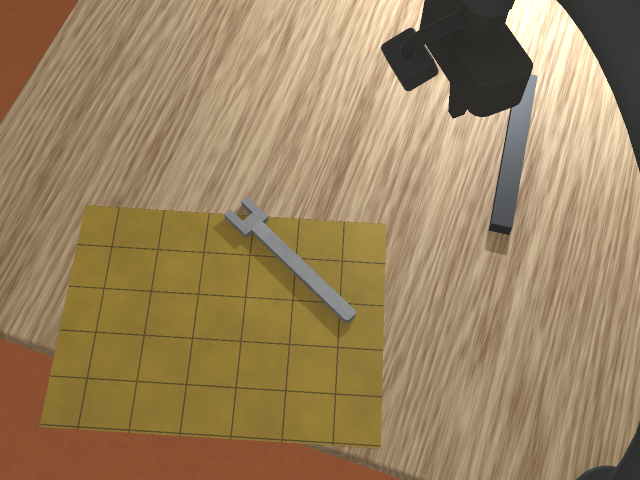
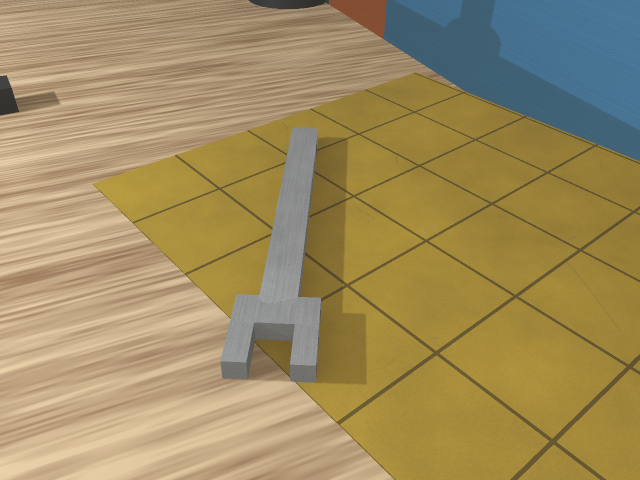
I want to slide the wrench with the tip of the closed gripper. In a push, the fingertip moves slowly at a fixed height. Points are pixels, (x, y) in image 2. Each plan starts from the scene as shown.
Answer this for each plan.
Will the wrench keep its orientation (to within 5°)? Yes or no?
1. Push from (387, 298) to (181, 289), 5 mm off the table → No
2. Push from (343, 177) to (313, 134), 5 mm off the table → Yes
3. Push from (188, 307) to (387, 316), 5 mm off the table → No
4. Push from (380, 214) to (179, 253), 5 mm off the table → No
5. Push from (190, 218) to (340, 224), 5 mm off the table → No
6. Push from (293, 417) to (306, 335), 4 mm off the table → Yes
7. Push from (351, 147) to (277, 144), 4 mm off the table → No
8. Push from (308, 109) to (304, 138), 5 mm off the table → Yes
